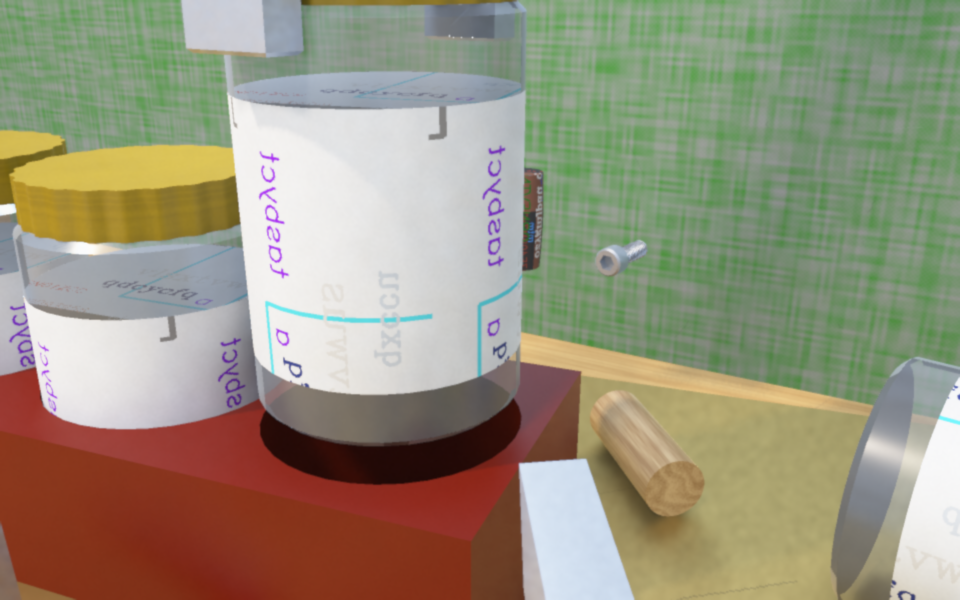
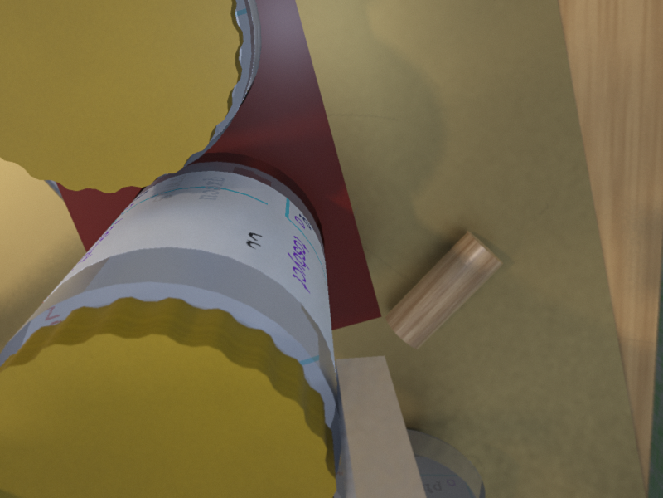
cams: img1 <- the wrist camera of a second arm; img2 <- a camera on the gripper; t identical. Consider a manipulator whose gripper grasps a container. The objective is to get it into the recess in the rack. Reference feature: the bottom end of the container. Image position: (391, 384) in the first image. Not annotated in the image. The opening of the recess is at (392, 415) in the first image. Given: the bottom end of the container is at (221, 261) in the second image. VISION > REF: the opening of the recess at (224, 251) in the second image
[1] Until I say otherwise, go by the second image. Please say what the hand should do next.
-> It's lined up and straight, so slide it straight in.
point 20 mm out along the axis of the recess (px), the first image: (390, 340)
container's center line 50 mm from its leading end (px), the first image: (383, 183)
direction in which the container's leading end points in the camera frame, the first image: [0.00, 0.93, 0.36]
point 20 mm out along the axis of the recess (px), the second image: (217, 276)
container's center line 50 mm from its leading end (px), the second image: (196, 342)
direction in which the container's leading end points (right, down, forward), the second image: [-0.03, -0.34, 0.94]
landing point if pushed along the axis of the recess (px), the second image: (224, 251)
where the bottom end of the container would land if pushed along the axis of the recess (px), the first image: (392, 415)
